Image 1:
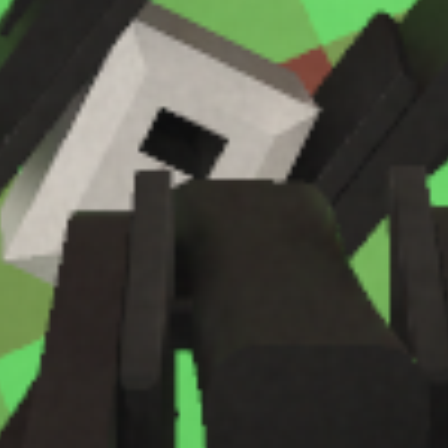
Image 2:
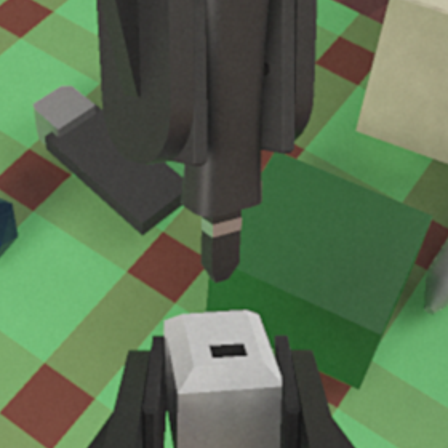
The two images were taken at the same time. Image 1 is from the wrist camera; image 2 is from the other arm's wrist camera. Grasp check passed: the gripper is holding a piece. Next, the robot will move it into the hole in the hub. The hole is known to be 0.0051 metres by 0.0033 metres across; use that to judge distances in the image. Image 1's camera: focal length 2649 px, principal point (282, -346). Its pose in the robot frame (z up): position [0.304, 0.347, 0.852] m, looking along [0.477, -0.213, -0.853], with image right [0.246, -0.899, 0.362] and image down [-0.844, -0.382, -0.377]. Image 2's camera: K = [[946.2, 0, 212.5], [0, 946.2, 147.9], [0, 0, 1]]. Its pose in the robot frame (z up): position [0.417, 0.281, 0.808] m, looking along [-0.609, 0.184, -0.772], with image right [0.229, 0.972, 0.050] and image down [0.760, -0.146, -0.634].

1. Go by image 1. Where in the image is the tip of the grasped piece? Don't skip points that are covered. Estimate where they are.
(224, 191)

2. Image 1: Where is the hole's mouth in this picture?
(183, 145)

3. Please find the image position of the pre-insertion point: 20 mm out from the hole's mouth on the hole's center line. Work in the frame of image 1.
(211, 220)

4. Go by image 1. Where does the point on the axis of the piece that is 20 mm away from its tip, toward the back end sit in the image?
(260, 279)

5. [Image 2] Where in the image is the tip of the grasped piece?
(219, 279)

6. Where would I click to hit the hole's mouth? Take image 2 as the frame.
(228, 350)

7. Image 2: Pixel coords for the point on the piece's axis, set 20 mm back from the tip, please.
(223, 140)

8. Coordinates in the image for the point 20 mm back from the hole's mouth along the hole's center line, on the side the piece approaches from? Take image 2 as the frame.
(232, 221)

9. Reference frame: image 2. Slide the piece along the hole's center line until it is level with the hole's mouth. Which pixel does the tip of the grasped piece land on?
(217, 353)

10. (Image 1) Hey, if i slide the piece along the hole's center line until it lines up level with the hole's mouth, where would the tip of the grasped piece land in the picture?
(207, 149)

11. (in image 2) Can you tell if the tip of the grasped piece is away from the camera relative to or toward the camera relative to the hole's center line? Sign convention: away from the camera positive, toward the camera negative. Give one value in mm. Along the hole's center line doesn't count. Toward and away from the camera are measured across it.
-0.7

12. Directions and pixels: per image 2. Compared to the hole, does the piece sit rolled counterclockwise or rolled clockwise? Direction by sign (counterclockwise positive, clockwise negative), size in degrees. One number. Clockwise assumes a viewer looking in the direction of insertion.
25

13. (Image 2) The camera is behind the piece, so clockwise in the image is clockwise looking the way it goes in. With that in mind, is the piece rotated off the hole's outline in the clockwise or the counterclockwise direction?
It's rotated off in the counterclockwise direction.

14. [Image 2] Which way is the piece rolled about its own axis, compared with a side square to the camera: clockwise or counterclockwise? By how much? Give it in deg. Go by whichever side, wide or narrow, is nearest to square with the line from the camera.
counterclockwise, 34 degrees

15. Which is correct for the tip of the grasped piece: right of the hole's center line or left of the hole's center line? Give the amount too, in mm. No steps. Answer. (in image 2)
left, 1.5 mm

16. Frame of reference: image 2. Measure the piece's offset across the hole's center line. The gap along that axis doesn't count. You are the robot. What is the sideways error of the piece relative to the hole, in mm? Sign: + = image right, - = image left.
-1.5 mm

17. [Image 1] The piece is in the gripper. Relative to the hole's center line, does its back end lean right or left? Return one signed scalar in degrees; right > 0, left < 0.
0
